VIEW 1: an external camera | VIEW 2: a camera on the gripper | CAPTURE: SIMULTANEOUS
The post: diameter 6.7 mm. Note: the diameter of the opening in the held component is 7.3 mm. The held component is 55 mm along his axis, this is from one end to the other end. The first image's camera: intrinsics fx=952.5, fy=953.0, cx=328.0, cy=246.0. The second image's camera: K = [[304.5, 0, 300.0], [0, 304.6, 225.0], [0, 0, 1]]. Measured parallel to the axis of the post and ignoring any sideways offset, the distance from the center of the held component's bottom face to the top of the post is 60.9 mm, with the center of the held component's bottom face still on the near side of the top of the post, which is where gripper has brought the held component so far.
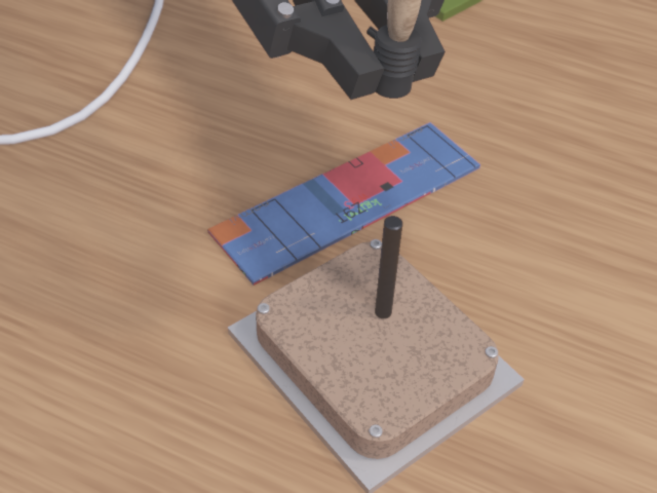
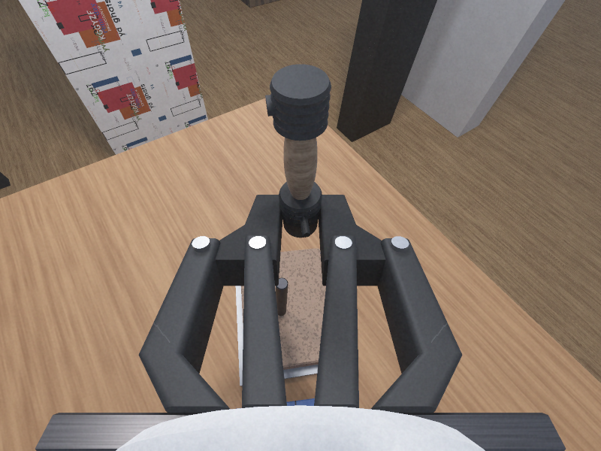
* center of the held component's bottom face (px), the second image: (300, 223)
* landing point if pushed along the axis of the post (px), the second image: (293, 284)
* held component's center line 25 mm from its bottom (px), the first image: (402, 14)

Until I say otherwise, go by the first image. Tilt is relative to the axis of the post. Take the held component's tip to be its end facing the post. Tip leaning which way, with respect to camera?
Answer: Toward the camera.

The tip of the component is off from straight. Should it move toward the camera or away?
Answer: away
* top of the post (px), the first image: (393, 221)
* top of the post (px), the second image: (281, 283)
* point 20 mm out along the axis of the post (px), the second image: (282, 267)
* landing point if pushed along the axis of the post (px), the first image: (377, 226)
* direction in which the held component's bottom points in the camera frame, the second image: [0.00, 0.53, 0.85]
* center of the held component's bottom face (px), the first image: (390, 86)

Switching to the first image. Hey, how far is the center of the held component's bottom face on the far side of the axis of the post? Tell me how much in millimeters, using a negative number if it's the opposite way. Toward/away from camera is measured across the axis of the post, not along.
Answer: -3.2

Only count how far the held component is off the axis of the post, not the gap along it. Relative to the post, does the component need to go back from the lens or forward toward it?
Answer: Back from the lens, 3.2 mm.
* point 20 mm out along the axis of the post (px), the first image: (398, 180)
